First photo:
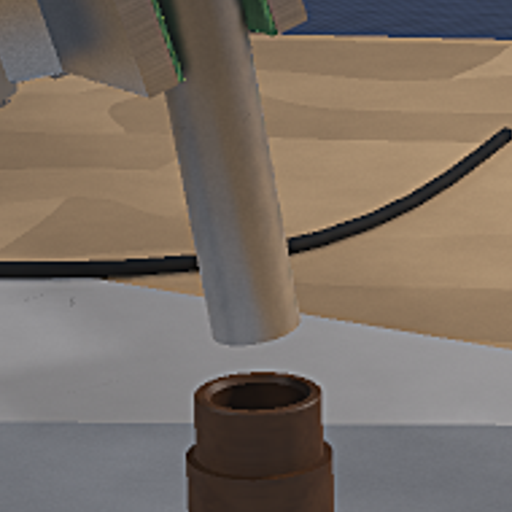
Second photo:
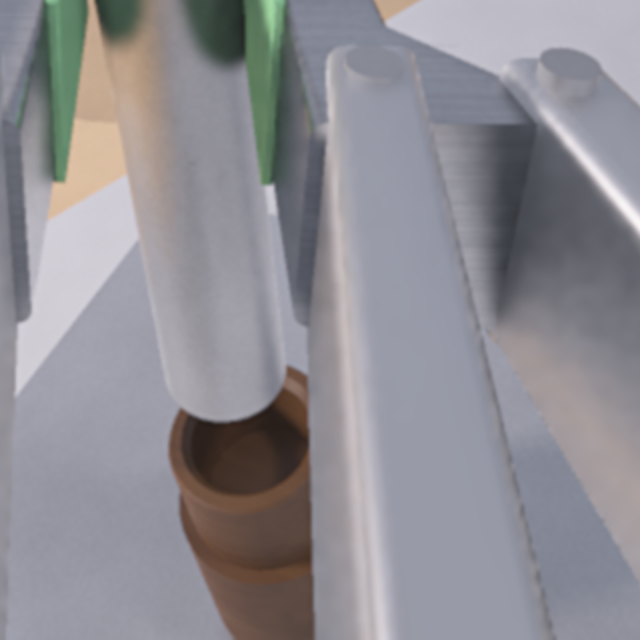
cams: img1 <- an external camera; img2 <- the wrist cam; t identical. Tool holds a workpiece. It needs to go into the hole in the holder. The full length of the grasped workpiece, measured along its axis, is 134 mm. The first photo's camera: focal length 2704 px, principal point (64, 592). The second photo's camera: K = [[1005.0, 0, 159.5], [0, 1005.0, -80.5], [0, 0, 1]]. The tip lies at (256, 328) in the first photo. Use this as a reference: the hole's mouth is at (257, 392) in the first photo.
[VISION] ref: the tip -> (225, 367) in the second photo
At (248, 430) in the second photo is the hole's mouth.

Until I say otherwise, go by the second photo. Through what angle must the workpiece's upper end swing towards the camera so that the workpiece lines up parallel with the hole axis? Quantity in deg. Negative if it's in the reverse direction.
-3
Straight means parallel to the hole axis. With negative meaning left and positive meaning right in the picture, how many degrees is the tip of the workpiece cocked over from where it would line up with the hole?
-8°
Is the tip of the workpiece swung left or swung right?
It's swung left.
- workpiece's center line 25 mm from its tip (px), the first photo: (234, 209)
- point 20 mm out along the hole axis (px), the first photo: (255, 296)
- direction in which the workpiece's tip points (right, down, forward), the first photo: [0.20, 0.88, 0.43]
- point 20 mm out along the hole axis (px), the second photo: (213, 336)
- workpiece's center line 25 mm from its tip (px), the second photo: (205, 237)
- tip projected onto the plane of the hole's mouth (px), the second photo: (248, 430)
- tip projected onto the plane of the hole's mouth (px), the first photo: (258, 392)
